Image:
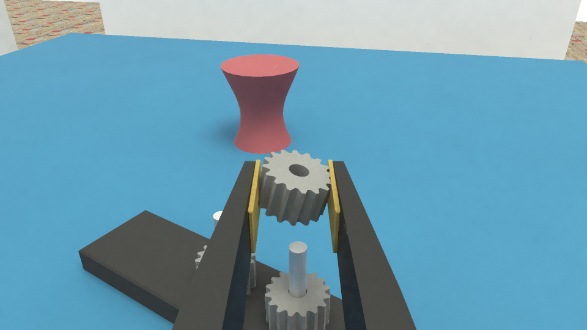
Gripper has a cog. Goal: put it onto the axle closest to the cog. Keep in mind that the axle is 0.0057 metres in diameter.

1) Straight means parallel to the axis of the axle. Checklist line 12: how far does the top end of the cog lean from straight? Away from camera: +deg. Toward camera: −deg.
-5°

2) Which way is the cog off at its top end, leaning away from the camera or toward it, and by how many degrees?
Toward the camera, 5°

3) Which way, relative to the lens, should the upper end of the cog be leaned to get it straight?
Away from the lens

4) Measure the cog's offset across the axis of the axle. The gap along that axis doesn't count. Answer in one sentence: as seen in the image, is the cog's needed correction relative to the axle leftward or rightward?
Its needed correction is rightward.

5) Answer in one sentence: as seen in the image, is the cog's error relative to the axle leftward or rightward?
Its error is leftward.

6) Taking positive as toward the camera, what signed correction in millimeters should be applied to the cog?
+5 mm

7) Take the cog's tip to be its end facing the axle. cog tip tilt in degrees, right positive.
-14

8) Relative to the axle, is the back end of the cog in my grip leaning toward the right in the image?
Yes

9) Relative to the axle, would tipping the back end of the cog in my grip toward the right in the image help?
No
